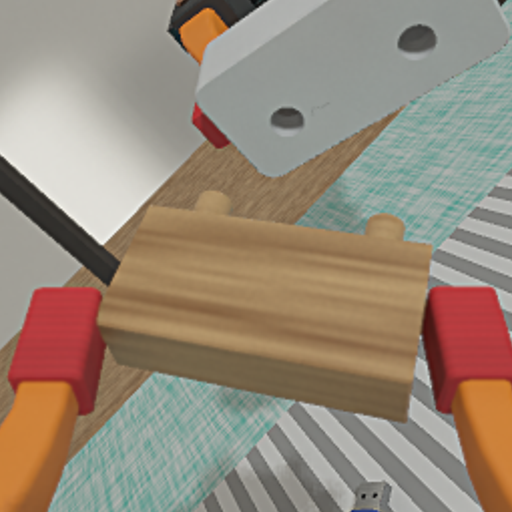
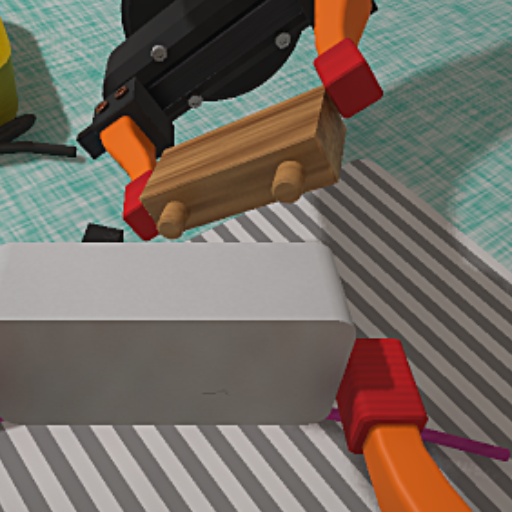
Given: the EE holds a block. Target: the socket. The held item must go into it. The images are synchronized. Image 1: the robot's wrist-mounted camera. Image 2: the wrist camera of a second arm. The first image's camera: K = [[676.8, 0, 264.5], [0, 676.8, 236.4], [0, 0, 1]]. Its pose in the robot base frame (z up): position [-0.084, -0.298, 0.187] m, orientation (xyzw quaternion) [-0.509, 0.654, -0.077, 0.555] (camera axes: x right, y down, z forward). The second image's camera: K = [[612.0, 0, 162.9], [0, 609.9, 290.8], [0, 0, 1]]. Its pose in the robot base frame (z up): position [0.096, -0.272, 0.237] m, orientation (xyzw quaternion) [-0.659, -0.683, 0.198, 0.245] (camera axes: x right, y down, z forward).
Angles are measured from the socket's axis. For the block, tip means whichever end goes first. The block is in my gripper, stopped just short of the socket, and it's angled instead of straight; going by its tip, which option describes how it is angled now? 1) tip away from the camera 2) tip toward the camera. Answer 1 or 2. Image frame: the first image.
2
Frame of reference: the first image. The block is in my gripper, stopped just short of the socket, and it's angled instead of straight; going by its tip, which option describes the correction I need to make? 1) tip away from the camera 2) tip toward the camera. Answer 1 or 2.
1
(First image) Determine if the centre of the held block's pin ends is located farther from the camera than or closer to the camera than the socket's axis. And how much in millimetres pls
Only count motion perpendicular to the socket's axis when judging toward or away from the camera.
6 mm farther
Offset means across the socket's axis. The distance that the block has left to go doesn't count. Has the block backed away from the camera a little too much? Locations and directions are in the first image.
Yes
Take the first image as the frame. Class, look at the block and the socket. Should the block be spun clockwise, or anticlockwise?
anticlockwise
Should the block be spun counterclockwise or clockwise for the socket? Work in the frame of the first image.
Counterclockwise
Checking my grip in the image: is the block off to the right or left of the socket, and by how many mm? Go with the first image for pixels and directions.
Left, 10 mm
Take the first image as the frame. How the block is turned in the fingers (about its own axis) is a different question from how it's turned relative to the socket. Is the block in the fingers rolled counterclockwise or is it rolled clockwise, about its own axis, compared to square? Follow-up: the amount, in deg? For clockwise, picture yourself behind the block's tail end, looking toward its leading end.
6 deg counterclockwise
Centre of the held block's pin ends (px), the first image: (299, 211)
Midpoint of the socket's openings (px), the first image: (349, 84)
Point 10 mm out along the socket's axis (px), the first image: (352, 113)
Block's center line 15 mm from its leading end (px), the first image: (275, 286)
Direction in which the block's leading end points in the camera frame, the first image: [0.26, -0.76, 0.59]
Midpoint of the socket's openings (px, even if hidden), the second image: (170, 310)
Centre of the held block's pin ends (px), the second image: (224, 212)
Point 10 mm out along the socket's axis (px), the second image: (169, 271)
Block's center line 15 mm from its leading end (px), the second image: (238, 173)
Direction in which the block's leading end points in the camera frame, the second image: [-0.28, 0.68, -0.67]
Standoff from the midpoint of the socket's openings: 28 mm
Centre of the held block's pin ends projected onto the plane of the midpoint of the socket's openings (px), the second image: (235, 311)
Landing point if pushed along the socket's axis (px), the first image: (299, 117)
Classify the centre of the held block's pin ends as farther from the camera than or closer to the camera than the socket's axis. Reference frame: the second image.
Farther
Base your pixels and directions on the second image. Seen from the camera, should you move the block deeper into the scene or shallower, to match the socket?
Shallower
